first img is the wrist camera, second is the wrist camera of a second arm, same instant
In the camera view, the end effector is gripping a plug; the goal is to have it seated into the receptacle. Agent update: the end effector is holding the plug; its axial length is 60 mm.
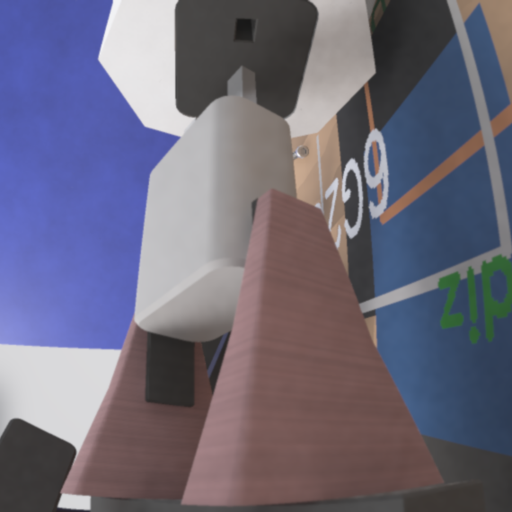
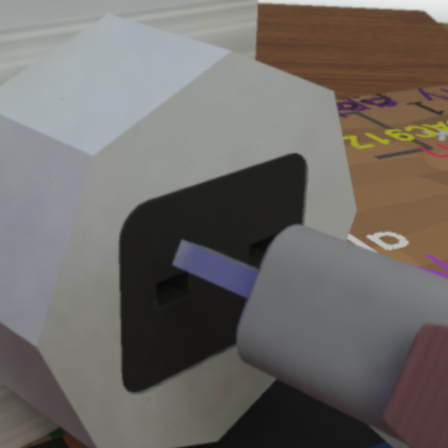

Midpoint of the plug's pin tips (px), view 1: (217, 101)
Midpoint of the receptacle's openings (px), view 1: (241, 62)
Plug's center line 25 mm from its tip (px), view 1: (215, 172)
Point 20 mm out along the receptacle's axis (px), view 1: (245, 114)
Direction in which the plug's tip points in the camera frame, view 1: [0.02, -0.87, 0.49]
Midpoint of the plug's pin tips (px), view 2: (230, 267)
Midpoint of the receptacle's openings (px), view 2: (220, 269)
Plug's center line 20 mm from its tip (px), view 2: (327, 309)
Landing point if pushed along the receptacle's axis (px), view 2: (193, 249)
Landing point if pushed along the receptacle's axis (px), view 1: (217, 80)

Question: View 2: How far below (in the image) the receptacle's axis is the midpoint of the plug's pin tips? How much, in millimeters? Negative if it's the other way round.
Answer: -1.0

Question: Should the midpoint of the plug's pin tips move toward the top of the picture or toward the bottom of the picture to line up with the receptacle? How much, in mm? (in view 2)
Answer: 1.0 mm down

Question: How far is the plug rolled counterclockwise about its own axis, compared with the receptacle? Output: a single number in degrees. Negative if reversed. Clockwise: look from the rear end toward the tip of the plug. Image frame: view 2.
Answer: -30

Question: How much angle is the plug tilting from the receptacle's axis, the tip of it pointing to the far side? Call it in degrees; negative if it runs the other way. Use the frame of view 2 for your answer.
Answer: 0

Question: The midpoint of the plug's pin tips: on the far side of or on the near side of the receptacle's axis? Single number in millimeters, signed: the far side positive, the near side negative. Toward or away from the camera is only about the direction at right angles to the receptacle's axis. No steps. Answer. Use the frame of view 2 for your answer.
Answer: -9.2

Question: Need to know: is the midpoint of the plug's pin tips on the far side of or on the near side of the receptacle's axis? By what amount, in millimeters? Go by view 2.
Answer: 9.2 mm to the near side

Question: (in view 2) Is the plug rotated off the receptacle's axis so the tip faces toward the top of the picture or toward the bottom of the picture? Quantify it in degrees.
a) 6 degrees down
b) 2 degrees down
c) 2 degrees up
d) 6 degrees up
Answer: b
